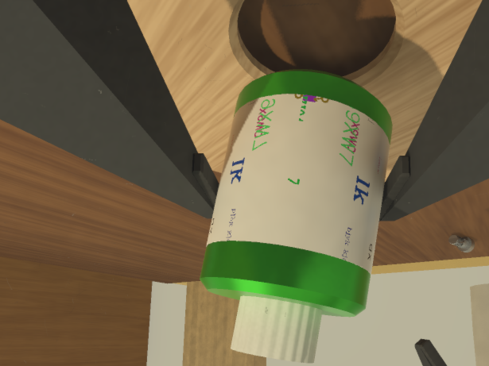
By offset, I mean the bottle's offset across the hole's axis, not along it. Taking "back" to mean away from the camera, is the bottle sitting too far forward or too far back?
too far forward
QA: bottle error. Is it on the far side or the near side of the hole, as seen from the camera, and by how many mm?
Near side, 1.3 mm
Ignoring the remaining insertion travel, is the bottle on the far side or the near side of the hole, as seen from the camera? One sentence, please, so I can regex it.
It is on the near side.
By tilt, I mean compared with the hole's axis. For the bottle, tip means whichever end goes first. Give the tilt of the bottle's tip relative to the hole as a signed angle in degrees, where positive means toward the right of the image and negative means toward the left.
+9°
